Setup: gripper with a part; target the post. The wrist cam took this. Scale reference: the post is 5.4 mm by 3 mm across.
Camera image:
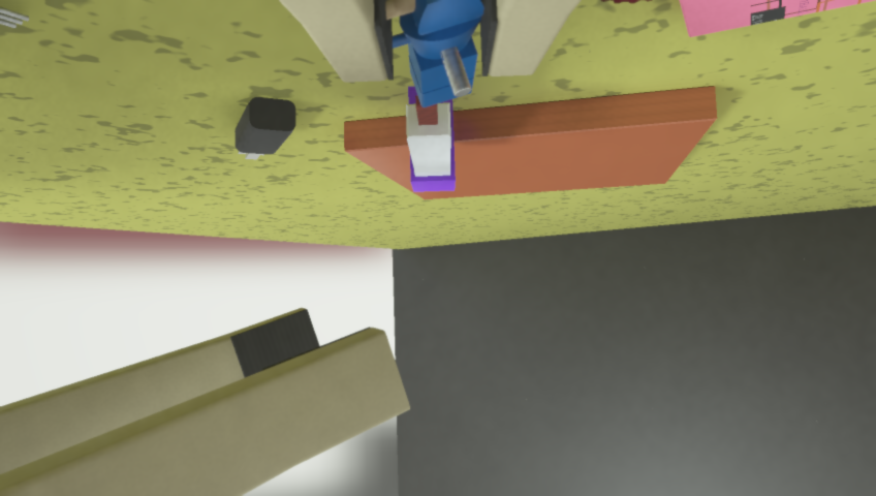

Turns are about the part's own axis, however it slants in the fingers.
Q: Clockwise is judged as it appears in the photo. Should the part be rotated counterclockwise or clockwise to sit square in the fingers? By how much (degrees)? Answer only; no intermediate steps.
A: 15.9 degrees clockwise

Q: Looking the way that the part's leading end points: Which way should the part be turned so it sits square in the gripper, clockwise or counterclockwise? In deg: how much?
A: 15.9 degrees clockwise
